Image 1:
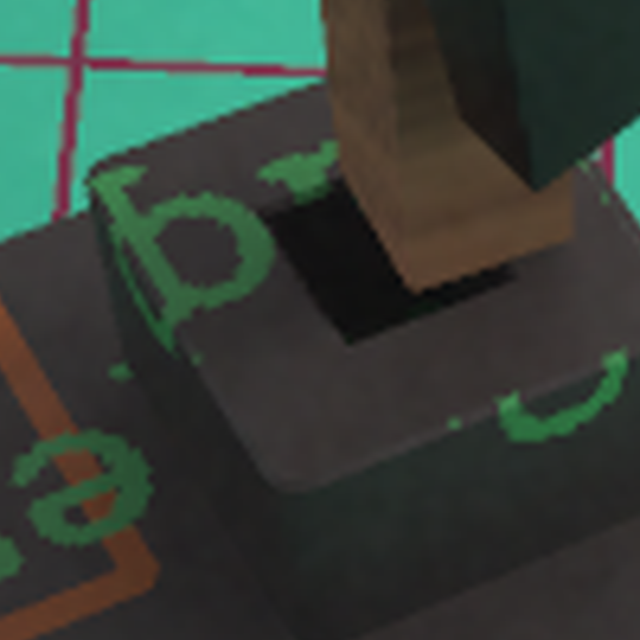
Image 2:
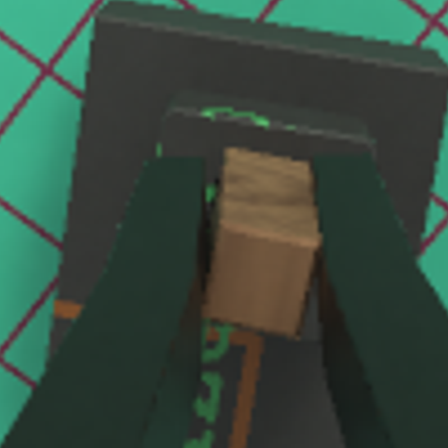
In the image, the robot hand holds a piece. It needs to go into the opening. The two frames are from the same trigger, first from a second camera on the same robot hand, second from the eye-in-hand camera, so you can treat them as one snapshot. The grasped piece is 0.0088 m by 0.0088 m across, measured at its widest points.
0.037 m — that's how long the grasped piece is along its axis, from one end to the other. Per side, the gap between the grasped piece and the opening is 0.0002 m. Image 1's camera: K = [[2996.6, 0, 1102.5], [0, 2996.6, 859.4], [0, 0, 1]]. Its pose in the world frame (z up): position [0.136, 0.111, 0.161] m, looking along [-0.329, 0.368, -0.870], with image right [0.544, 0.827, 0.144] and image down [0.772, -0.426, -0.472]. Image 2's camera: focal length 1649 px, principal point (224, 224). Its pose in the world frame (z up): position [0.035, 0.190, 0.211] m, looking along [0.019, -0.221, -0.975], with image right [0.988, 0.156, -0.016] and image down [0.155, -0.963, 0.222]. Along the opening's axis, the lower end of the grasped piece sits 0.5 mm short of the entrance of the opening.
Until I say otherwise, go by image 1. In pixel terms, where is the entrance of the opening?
(387, 244)
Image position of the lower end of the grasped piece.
(456, 209)
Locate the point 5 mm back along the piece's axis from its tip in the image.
(452, 143)
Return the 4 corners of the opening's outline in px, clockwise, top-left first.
(262, 212), (427, 150), (511, 276), (345, 341)
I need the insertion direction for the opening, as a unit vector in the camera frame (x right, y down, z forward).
[-0.14, 0.47, 0.87]
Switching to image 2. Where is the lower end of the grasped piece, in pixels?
(259, 194)
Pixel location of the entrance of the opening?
(253, 228)
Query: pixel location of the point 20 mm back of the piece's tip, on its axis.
(259, 237)
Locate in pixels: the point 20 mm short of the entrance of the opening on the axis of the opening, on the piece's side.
(253, 275)
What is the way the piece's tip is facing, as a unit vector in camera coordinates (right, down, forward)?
[0.02, -0.22, 0.98]
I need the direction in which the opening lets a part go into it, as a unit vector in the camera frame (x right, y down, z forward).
[0.02, -0.22, 0.97]
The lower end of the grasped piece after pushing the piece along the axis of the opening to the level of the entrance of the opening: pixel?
(259, 193)
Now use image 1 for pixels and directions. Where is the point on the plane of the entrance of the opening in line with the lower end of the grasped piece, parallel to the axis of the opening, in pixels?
(457, 216)
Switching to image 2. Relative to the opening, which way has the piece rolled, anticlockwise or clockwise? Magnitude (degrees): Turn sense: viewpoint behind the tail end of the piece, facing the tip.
2.8° clockwise
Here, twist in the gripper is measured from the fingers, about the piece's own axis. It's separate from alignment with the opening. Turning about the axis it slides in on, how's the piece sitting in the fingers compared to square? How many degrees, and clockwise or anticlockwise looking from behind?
13.2 degrees clockwise
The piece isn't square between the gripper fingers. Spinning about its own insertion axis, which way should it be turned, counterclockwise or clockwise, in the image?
counterclockwise
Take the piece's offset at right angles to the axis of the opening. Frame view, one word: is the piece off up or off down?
up
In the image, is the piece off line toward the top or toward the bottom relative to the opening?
Toward the top
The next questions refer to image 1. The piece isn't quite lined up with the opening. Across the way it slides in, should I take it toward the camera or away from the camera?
toward
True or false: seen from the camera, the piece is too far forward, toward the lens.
False
